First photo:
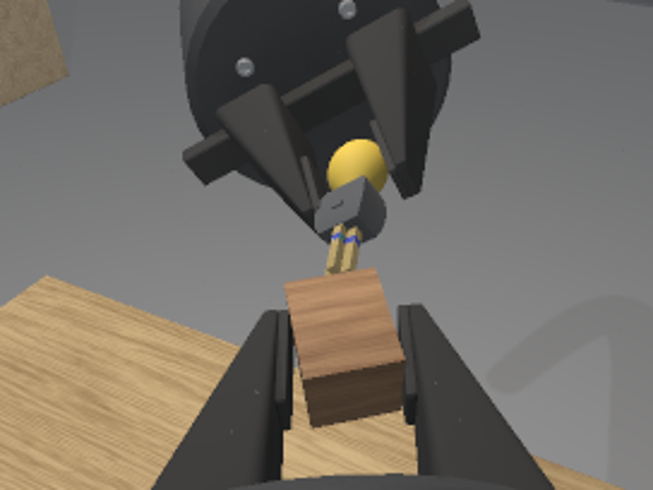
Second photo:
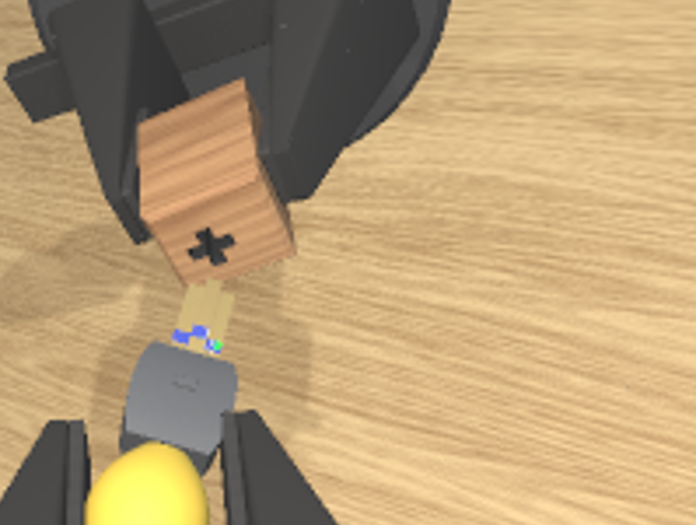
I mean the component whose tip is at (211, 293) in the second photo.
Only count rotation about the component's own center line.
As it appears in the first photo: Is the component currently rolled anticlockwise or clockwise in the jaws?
anticlockwise

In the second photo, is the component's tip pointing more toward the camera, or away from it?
away

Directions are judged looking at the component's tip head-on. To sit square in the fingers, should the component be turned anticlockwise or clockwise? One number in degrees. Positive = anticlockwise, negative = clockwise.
-10
